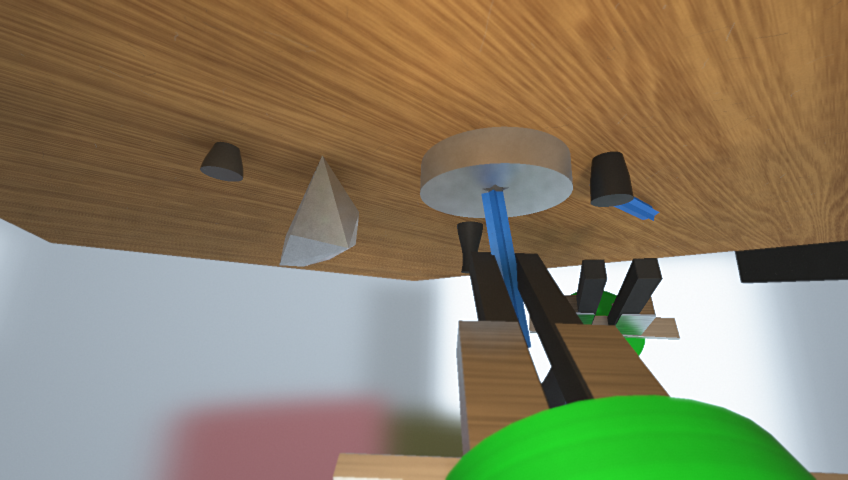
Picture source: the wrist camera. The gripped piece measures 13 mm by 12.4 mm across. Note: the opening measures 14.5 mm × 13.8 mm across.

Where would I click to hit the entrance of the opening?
(495, 189)
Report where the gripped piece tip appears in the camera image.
(491, 193)
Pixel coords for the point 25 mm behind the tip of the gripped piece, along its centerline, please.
(498, 233)
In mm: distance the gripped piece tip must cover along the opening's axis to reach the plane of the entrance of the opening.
2.5 mm
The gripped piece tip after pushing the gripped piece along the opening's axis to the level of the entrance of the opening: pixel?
(491, 190)
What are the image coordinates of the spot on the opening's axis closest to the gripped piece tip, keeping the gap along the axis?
(495, 193)
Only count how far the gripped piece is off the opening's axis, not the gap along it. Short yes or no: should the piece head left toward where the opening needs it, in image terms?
No
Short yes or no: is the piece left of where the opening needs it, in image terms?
Yes
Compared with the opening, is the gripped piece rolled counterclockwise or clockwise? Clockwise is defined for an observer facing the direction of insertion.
Clockwise
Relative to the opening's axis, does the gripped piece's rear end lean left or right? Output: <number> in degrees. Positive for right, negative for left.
+8.4
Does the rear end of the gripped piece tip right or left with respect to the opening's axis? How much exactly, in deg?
8.4° right
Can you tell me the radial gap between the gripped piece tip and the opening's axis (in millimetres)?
2.3
